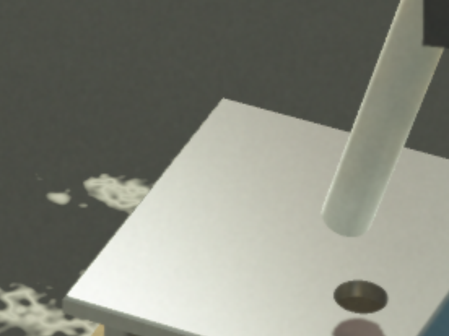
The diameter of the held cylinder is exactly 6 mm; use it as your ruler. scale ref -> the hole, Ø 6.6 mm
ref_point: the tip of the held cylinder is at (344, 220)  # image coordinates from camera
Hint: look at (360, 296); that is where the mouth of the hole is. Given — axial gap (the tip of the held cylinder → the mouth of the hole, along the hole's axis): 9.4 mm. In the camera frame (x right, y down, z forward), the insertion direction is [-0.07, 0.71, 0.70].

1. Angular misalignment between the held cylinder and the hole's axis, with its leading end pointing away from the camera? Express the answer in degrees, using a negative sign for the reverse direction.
13

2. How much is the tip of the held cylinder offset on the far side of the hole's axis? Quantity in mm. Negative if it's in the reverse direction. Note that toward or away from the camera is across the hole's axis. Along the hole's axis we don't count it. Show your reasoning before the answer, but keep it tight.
Leading end at (344, 220), hole at (360, 296)
Gap along the axis ≈ 9.4 mm
Pushed straight in, it lands at (338, 284)
Its miss has a component of 9.5 px away from the camera
Scale that way ≈ 5.02 px/mm
Offset = 9.5 / 5.02 = 1.9 mm
=> 1.9

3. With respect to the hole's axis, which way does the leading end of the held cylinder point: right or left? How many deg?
Left, 11 deg
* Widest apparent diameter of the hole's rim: 55 px
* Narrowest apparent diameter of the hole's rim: 33 px
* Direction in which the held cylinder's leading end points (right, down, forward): [-0.24, 0.51, 0.83]
